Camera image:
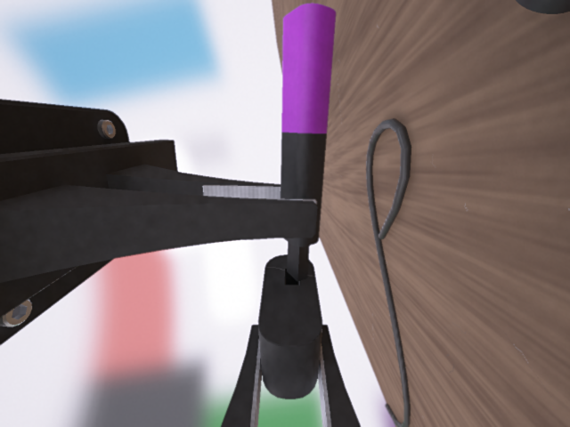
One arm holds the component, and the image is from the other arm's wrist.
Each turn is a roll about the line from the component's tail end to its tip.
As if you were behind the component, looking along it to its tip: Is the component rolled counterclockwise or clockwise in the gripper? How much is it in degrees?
Counterclockwise, 32 degrees

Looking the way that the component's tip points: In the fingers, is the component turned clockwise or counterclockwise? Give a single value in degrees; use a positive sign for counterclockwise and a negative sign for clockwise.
32
